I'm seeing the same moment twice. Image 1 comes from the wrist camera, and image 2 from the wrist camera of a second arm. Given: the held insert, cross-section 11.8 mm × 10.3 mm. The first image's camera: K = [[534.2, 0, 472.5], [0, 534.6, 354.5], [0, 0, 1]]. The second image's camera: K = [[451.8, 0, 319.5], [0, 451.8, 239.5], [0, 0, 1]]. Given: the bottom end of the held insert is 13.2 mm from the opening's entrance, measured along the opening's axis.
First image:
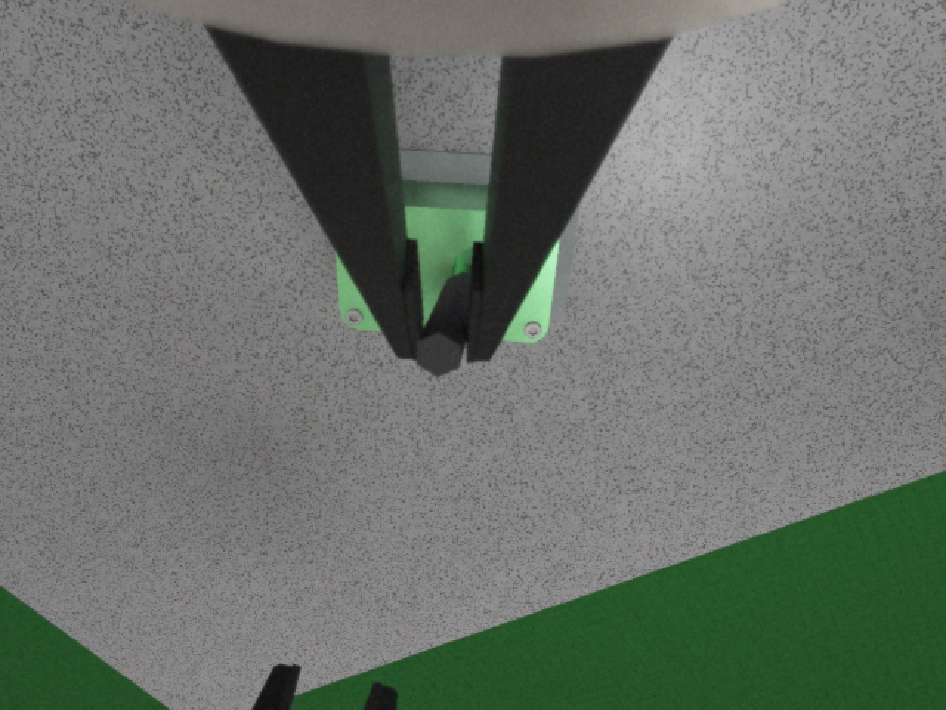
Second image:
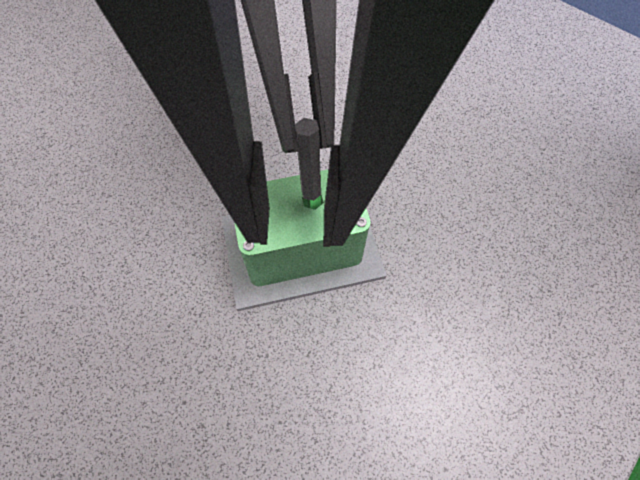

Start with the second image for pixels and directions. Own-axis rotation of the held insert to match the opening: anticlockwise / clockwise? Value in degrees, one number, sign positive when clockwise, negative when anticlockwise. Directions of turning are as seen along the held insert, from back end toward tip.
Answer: 0
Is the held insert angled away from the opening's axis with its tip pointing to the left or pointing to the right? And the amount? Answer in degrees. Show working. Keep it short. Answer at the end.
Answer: Tip at (311,192)
50 mm back along its center line: (306,129)
If it were straight, that would be at (310,132)
The difference has a component of 3.5 px to the left
At about 2.16 px/mm, that's 3.5 / 2.16 = 1.6 mm
Its back end leans asin(1.6 / 50) = 2° that way, so its tip points to the right
Final answer: 2 degrees right
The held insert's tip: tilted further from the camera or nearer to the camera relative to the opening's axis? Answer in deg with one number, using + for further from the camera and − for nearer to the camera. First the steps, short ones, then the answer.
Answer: Tip at (311,192)
50 mm back along its center line: (306,129)
If it were straight, that would be at (310,132)
The difference has a component of 3.1 px further from the camera
At about 1.68 px/mm, that's 3.1 / 1.68 = 1.8 mm
Its back end leans asin(1.8 / 50) = 2° that way, so its tip points nearer to the camera
Final answer: -2
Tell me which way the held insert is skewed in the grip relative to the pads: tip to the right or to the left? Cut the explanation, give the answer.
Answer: right
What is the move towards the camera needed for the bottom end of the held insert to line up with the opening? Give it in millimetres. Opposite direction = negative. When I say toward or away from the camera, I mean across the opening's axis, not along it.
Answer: -3.3
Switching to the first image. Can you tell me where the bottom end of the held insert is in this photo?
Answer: (462,288)
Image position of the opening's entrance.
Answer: (470,267)
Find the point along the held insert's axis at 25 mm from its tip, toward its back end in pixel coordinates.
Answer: (452,315)
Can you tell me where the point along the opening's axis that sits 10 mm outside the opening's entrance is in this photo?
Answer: (468,276)
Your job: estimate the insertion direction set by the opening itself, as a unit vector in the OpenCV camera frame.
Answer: [0.07, -0.46, 0.89]
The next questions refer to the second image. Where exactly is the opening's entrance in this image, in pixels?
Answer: (312,200)
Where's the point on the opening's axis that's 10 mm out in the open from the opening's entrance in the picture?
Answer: (312,190)
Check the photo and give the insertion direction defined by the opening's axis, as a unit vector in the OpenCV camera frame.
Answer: [-0.01, 0.46, 0.89]
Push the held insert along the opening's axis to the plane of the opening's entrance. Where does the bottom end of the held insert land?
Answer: (311,204)
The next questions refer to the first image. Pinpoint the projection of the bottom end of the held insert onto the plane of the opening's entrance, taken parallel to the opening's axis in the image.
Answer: (466,275)
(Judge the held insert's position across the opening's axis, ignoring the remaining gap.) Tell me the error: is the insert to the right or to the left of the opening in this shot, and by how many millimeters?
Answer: To the left, 0.8 millimeters
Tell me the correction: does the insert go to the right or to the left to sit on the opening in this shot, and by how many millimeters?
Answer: To the right, 0.8 millimeters
